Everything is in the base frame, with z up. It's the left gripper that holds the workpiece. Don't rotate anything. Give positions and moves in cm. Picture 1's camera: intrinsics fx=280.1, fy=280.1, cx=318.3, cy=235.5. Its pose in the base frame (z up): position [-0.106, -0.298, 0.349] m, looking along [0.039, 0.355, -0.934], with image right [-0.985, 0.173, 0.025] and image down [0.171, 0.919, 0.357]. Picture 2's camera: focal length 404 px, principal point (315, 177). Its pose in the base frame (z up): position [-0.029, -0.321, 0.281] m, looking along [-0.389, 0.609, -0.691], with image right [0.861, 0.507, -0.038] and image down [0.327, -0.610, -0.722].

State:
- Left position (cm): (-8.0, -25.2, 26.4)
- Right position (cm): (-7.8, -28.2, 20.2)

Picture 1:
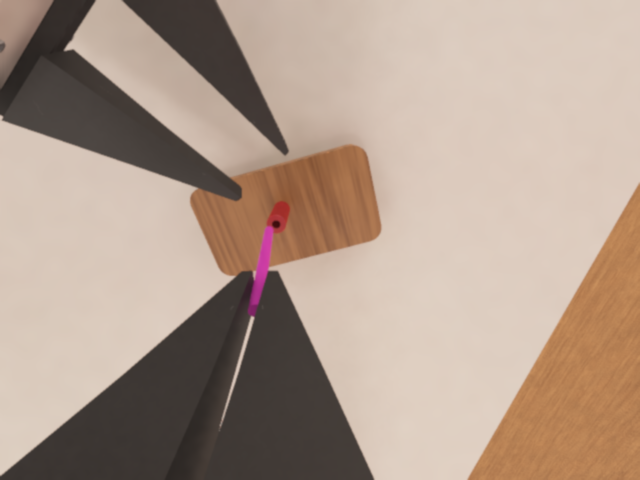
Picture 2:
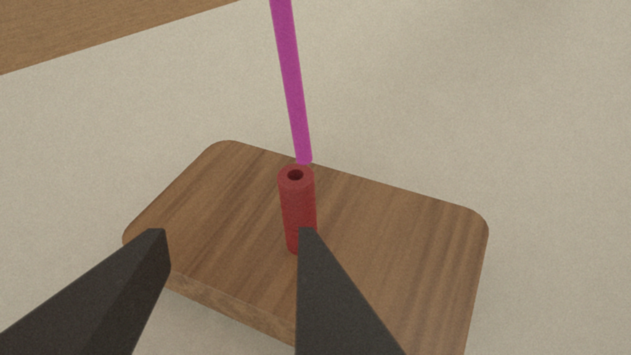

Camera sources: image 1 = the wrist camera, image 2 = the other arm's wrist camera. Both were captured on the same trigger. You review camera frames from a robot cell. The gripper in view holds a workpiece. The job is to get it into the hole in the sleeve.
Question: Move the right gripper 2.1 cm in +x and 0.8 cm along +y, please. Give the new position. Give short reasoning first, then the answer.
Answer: Now at (-7.8, -28.2, 20.2)
Move by (2.1, 0.8, 0.0)
x: -7.8 + 2.1 = -5.7
y: -28.2 + 0.8 = -27.4
z: 20.2 + 0.0 = 20.2
Answer: (-5.7, -27.4, 20.2)

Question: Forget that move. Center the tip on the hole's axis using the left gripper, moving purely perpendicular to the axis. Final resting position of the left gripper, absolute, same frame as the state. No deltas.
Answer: (-8.3, -25.3, 26.4)
